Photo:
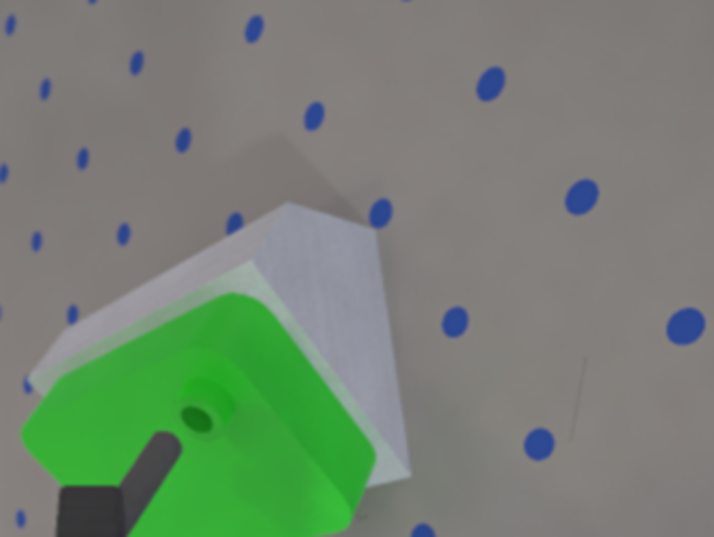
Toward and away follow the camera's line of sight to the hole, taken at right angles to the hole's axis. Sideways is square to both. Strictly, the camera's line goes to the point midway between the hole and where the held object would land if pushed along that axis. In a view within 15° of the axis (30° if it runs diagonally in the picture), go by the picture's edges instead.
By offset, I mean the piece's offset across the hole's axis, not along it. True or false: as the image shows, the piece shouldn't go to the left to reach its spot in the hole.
True
